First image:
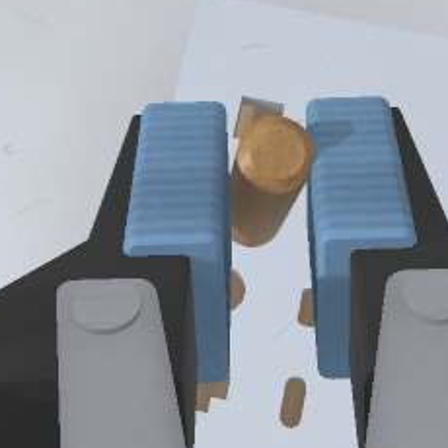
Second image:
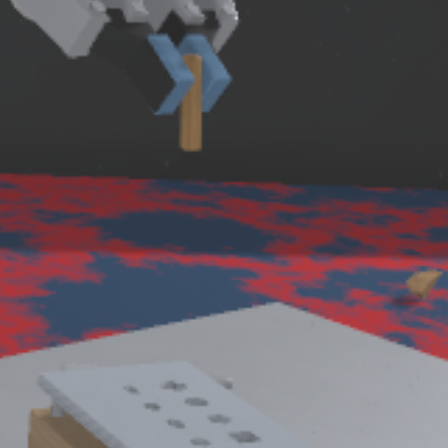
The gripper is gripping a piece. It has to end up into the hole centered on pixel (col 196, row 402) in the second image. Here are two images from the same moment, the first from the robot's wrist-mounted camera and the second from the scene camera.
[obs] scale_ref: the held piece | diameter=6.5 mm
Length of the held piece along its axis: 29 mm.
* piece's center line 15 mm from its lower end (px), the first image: (263, 186)

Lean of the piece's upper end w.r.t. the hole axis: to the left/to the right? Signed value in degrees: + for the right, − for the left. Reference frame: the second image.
-6.0

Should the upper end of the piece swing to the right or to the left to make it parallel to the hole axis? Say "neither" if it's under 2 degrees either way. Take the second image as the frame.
right
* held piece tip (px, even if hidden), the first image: (250, 217)
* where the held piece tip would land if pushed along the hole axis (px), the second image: (166, 398)
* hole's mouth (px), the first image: (222, 289)

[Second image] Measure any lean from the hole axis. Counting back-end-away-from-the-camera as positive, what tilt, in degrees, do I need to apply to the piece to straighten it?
1.8 degrees

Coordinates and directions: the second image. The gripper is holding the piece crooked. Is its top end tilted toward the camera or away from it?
toward
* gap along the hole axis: 80 mm
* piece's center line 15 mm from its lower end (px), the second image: (191, 100)

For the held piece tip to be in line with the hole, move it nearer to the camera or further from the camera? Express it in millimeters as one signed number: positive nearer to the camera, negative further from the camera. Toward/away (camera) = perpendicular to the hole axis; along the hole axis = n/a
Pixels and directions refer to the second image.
1
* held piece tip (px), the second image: (191, 149)
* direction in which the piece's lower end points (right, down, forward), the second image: [0.00, 0.96, 0.29]
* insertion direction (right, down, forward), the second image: [-0.10, 0.96, 0.26]
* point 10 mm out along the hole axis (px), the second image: (199, 372)
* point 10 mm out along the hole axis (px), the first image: (219, 278)
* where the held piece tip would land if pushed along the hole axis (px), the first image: (261, 329)
